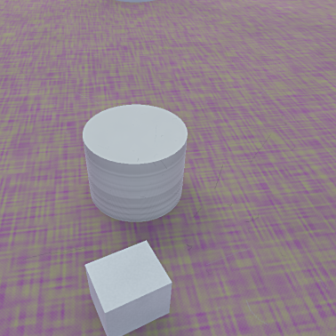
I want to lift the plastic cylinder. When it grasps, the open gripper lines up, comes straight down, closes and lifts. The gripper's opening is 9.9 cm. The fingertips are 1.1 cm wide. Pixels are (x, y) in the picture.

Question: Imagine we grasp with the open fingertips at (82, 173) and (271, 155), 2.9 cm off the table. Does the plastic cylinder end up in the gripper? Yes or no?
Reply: No
